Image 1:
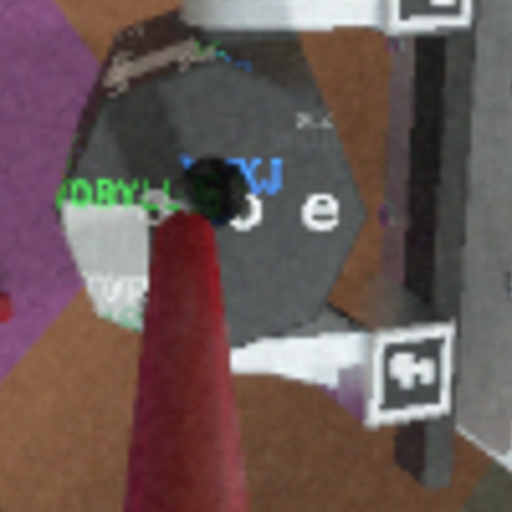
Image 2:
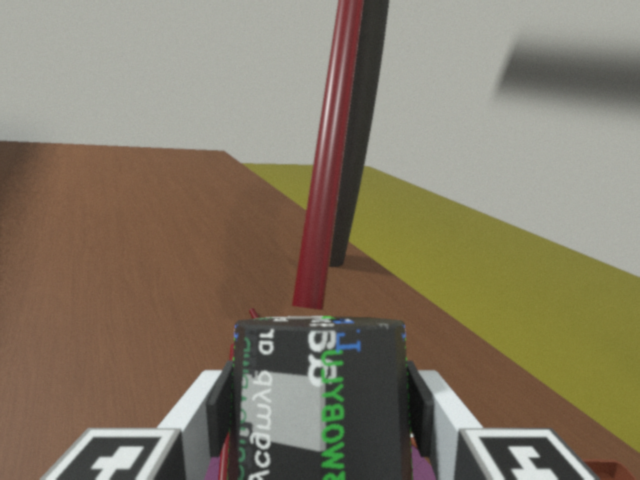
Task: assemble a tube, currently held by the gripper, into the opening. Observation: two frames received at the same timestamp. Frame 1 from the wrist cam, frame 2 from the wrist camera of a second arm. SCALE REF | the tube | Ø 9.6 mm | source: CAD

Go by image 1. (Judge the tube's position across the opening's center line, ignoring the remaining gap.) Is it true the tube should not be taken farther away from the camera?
Yes
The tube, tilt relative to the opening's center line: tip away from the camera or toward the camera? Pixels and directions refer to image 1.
away
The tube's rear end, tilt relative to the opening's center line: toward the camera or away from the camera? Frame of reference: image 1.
toward
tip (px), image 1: x=184, y=242
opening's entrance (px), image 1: x=212, y=192
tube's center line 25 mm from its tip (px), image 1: x=184, y=275
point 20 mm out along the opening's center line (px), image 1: x=215, y=232
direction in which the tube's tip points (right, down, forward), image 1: [-0.01, -0.02, 1.00]
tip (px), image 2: x=307, y=307
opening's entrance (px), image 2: x=331, y=320
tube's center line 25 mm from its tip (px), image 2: x=318, y=228
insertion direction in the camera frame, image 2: [0.00, 0.98, -0.20]
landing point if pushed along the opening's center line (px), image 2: x=307, y=319
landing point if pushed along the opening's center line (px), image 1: x=184, y=235
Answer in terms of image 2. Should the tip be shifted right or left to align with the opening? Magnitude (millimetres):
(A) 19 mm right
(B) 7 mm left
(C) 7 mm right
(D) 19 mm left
C
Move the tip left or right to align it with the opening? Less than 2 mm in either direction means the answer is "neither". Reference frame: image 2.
right
